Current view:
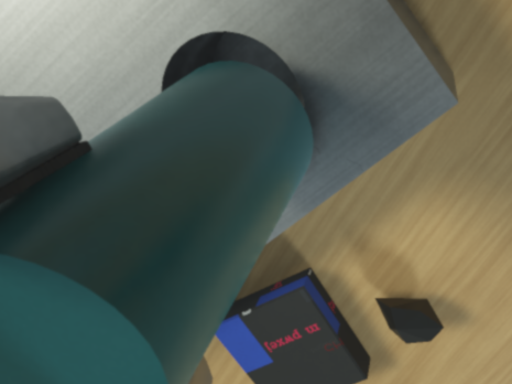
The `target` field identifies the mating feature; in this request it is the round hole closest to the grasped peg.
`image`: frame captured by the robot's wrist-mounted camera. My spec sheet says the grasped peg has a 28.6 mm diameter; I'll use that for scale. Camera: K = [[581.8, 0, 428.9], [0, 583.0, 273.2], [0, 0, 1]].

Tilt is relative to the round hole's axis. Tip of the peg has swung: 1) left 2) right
2

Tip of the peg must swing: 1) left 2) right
1

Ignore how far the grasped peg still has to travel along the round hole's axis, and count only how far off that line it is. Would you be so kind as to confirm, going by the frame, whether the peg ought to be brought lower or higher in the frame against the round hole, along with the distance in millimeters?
Higher, 3.9 mm

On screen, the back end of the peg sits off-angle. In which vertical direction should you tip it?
Up

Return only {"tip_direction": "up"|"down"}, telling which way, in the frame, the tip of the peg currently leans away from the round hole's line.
{"tip_direction": "up"}

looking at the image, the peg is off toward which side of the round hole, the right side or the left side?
the right side

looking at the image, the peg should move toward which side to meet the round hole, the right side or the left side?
the left side
